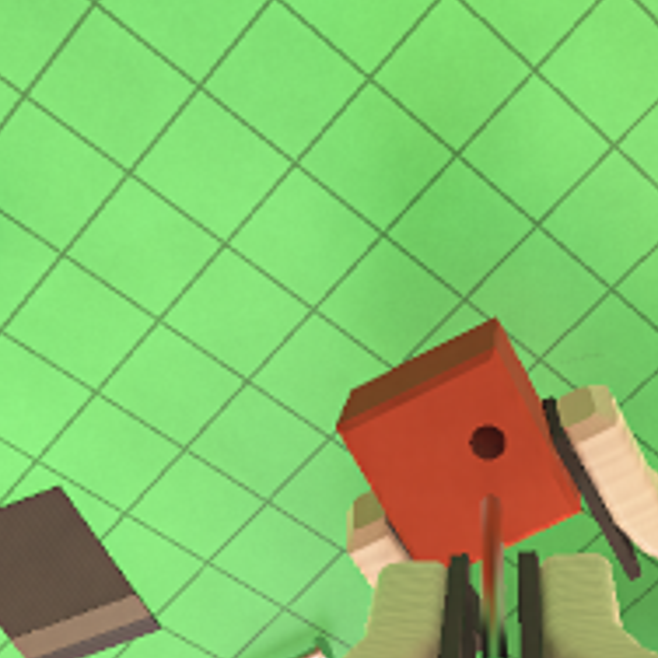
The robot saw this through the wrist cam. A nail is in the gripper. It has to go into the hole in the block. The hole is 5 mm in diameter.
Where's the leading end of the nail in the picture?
(491, 494)

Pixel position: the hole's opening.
(488, 442)

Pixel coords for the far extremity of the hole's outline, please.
(487, 460)

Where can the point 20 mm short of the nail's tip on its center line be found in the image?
(492, 550)

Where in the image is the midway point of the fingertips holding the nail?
(497, 605)

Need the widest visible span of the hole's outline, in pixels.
37

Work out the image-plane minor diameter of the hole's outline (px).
35

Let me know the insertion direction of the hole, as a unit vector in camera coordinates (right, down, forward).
[-0.03, -0.34, 0.94]

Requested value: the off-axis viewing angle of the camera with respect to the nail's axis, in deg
20

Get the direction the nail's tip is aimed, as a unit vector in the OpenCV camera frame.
[-0.05, -0.34, 0.94]

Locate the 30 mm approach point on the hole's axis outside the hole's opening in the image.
(483, 524)

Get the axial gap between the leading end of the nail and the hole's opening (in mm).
0

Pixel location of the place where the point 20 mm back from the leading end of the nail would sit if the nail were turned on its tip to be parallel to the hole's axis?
(488, 550)

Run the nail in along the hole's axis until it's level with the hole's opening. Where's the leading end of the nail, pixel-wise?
(491, 493)

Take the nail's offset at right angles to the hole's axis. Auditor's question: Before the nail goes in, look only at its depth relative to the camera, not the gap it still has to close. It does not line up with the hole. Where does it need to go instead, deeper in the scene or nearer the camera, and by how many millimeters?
Nearer the camera, 7 mm

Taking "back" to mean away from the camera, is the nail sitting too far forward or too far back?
too far back
